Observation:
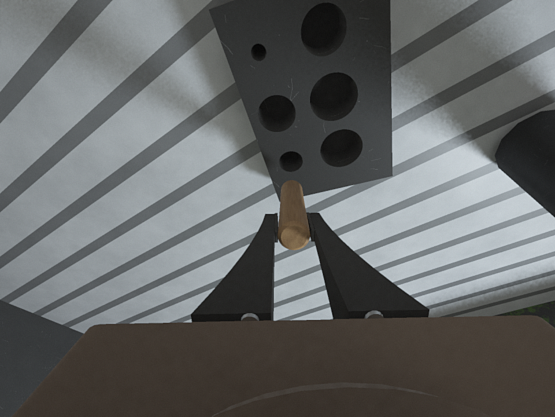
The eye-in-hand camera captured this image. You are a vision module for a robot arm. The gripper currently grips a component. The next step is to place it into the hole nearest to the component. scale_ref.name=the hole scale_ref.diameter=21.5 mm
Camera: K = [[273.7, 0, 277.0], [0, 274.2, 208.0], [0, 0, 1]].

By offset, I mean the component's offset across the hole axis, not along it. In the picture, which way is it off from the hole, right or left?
left

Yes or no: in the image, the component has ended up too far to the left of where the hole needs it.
Yes

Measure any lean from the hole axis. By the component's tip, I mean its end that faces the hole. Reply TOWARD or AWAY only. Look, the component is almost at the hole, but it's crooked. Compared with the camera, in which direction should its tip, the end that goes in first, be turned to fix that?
TOWARD

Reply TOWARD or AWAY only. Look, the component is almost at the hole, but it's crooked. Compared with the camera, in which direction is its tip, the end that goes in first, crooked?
AWAY

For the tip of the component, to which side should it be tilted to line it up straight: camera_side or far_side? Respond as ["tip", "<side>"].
["tip", "camera_side"]

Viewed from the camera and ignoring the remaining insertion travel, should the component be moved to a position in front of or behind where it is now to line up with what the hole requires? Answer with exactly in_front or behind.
in_front
